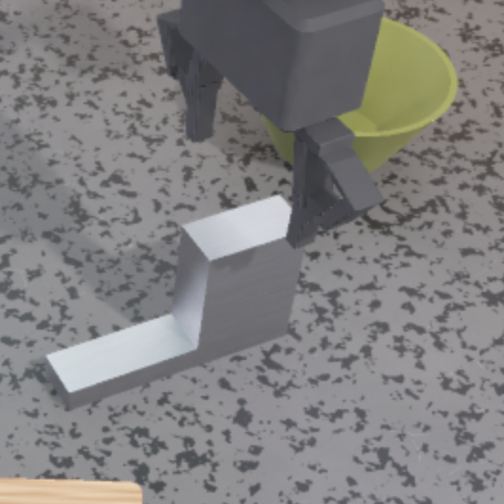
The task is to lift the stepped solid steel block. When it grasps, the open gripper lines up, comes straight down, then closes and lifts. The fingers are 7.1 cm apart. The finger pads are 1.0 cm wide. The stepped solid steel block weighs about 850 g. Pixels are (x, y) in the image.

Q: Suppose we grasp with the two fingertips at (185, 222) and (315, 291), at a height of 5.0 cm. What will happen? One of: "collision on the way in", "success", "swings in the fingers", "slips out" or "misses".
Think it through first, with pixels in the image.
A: Way in: clear.
The fingers overlap it by 1.9 cm from their tips.
Width at the pads: 3.1 cm
Once gripped, the pads press on it about 25° from head-on.
Weight: about 850 g
Center of mass: (213, 298), 1.6 cm horizontally from the middle of where it's gripped
That's more twist than the pads can resist.
Answer: swings in the fingers
